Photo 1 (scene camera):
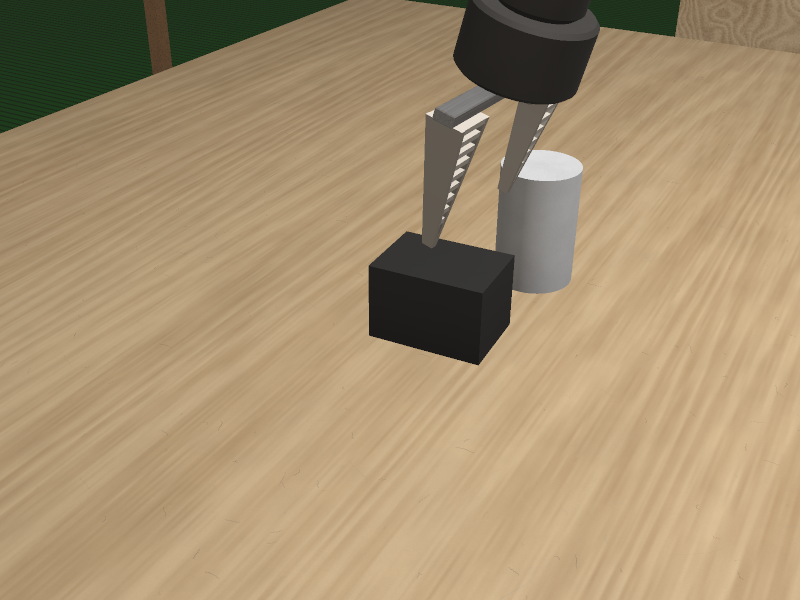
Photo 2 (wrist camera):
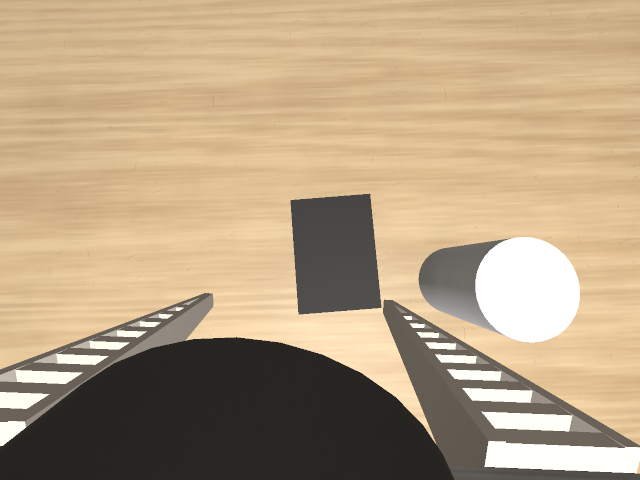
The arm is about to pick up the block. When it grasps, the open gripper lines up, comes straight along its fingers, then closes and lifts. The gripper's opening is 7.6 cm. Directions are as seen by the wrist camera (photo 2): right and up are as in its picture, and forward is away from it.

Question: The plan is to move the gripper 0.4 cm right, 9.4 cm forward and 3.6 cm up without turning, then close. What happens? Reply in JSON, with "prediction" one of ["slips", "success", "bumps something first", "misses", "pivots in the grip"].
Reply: {"prediction": "bumps something first"}

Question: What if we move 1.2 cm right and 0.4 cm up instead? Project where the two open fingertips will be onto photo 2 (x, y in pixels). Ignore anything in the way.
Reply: (240, 291) and (410, 297)

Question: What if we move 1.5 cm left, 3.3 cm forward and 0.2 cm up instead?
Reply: (210, 284) and (343, 289)

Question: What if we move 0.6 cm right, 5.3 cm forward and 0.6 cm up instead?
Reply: (254, 272) and (373, 276)

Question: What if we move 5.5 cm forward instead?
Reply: (246, 281) and (363, 285)
